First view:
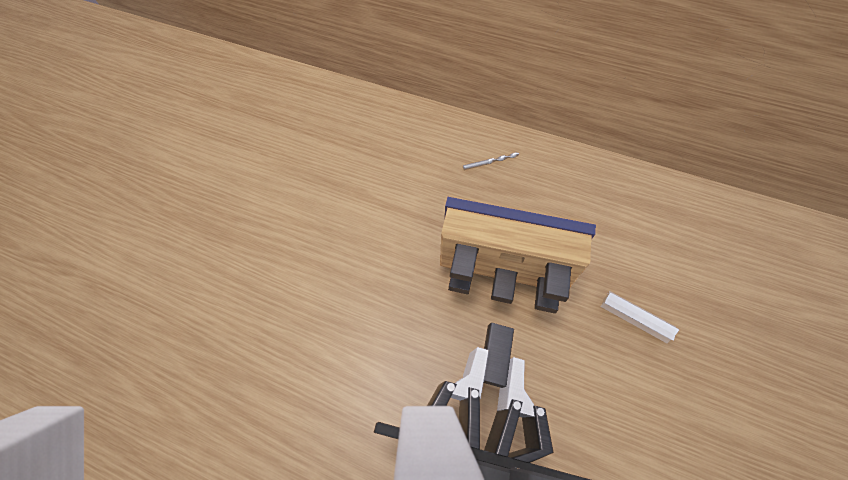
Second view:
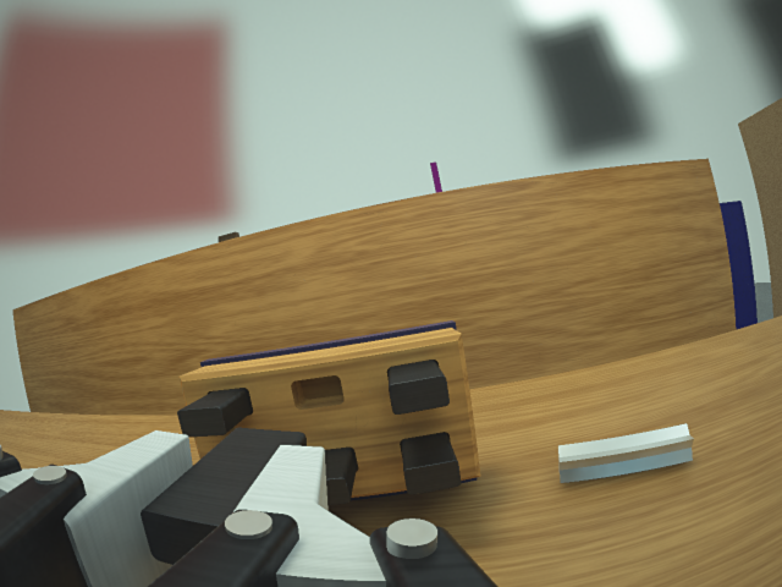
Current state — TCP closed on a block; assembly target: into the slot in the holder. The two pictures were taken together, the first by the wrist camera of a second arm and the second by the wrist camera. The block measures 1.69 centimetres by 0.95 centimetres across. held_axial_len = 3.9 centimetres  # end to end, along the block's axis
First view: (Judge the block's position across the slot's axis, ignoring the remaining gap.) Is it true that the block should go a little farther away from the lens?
Yes
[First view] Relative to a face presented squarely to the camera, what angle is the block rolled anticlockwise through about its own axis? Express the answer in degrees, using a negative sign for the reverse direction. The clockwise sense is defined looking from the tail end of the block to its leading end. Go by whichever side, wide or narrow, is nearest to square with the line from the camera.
-15.8
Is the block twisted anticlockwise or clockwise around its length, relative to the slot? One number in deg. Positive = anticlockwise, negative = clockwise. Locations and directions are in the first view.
-9.7
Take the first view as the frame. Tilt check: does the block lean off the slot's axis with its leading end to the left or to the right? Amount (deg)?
0.0°
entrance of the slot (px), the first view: (512, 257)
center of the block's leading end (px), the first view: (500, 327)
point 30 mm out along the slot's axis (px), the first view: (506, 294)
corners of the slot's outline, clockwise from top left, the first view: (501, 252), (525, 257), (522, 263), (498, 258)
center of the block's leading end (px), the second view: (270, 449)
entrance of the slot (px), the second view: (317, 392)
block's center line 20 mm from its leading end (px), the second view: (239, 489)
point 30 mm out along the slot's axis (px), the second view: (298, 418)
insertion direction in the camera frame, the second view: [0.00, 0.00, 1.00]
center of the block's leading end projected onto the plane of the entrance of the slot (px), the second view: (315, 391)
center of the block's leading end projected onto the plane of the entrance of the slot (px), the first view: (511, 257)
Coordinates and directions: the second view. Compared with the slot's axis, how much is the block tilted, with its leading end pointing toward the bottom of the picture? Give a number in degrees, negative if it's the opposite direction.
0.0
